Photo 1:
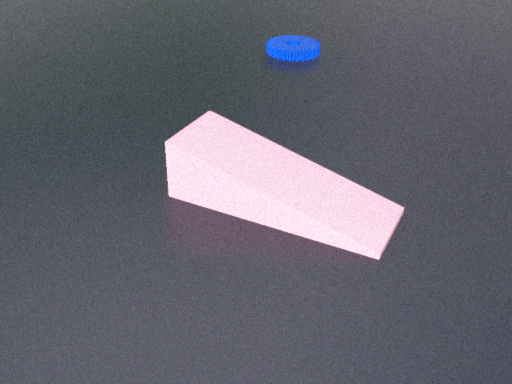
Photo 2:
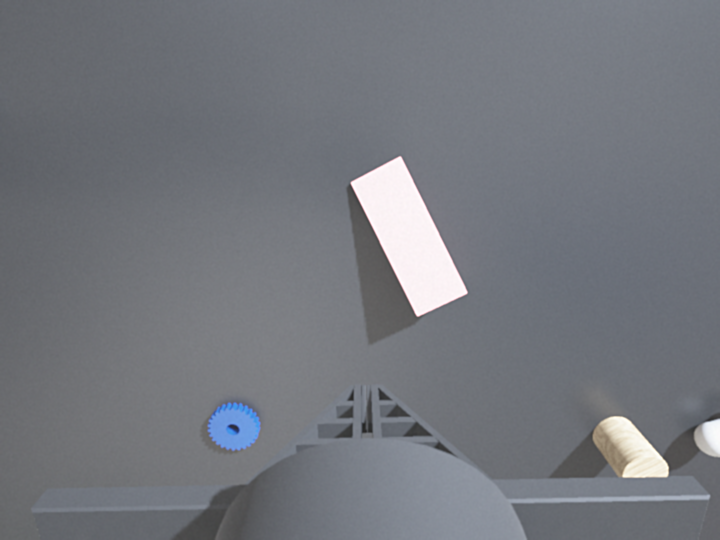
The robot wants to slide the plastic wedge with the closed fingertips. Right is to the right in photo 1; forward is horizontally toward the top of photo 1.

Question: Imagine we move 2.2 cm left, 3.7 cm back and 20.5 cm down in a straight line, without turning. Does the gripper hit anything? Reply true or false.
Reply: true
